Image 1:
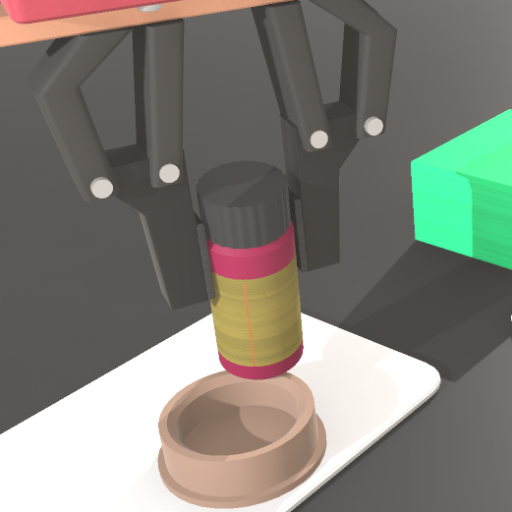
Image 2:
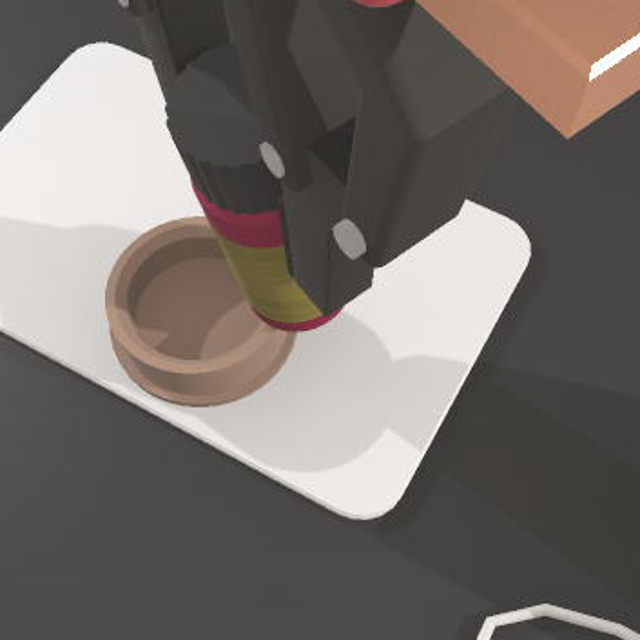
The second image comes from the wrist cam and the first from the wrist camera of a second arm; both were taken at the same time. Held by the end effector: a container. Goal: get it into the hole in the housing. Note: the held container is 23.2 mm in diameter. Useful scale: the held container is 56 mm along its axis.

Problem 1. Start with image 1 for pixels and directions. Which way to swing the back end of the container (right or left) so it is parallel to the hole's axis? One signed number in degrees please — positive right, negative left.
-1
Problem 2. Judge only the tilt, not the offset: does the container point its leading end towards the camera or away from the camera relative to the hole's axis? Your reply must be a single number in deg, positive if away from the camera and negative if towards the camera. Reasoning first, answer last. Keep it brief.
If it were straight, the container would be seen about 57° from end-on
It's seen about 49° from end-on
Its back end leans 57 - 49 = 8° towards the camera, so its leading end points away from the camera
Answer: 8
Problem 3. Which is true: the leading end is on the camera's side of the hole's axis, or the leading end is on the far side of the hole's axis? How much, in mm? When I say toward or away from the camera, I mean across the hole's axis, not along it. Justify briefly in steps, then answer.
Image 1: leading end at [261, 356], hole at [237, 410]
Image 2: leading end at [300, 286], hole at [196, 291]
Let g be the gap along the axis, d the offset away from image 1's camera, and s the offset to the right in image 1
s ≈ 8.7 mm
In image 1 it looks 13.5 mm out along the axis: 0.81 g + 0.58 d - 0.01 s = 13.5
In image 2 it looks 21.8 mm across the axis (right is positive): 1.0 d + 0.08 s = 21.8
Solving: g = 1.7 mm, d = 21.1 mm
Answer: Far side, 21.1 mm
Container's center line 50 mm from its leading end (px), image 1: [244, 205]
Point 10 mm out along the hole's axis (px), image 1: [231, 379]
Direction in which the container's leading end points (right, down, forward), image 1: [-0.02, 0.82, 0.58]
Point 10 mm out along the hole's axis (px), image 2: [188, 265]
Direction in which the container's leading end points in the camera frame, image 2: [0.12, 0.28, 0.95]
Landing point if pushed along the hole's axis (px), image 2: [300, 290]
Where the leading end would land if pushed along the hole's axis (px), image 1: [262, 360]
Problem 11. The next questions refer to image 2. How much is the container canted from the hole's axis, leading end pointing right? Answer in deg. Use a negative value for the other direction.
8
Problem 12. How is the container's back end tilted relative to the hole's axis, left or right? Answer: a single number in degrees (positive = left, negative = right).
8
